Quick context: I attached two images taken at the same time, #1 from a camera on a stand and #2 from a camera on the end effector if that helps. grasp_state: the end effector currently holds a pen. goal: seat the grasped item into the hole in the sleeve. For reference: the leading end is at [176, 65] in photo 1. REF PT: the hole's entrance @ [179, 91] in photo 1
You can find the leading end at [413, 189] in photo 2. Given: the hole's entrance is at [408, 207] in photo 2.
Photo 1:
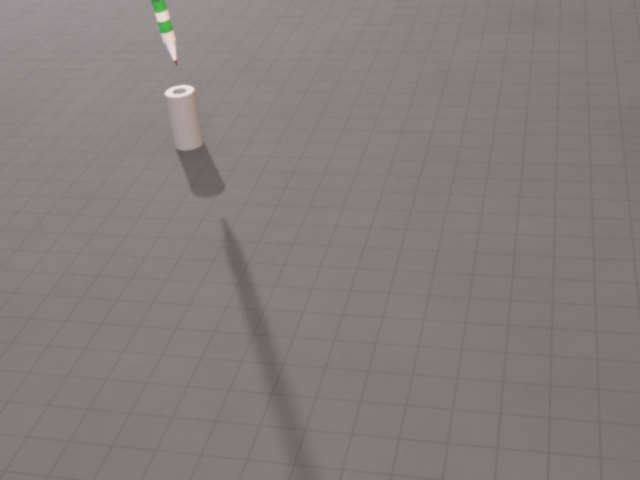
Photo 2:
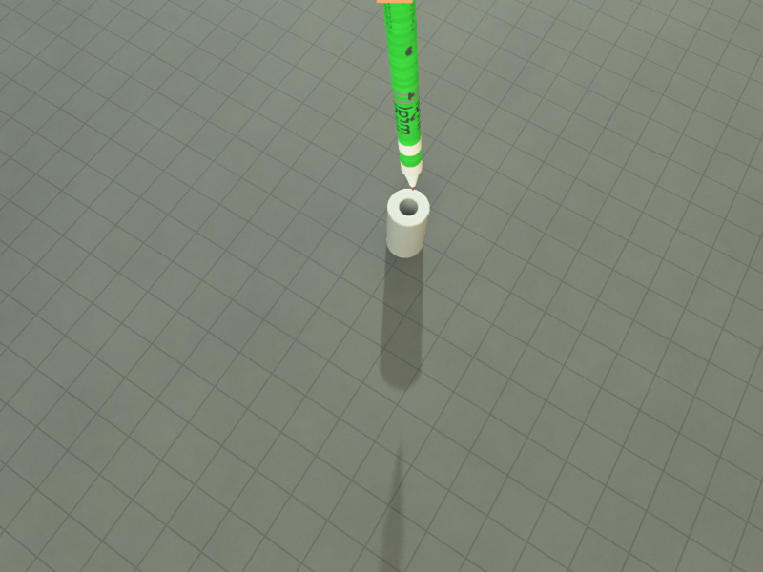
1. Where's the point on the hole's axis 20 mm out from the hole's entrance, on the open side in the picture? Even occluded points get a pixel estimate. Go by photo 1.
[173, 60]
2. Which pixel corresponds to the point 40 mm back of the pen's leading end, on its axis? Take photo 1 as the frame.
[158, 1]
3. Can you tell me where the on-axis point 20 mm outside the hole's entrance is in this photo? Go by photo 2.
[411, 183]
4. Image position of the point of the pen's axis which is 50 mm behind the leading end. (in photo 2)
[406, 106]
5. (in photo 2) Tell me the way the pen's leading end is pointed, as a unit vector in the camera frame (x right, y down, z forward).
[0.10, 0.32, 0.94]
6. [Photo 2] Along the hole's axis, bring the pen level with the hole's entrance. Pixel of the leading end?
[410, 209]
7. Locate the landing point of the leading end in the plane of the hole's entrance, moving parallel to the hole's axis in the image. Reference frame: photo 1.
[181, 91]
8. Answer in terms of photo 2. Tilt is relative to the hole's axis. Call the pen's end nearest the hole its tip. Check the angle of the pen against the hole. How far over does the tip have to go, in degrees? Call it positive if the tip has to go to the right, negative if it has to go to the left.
-6°
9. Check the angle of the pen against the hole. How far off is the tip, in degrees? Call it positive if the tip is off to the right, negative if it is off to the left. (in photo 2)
+6°
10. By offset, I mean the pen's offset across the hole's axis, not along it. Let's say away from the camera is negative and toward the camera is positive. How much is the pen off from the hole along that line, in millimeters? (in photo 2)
+1 mm
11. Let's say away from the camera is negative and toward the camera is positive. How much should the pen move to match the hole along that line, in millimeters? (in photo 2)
-1 mm
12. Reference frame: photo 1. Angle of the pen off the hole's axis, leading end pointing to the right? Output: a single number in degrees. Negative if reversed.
+6
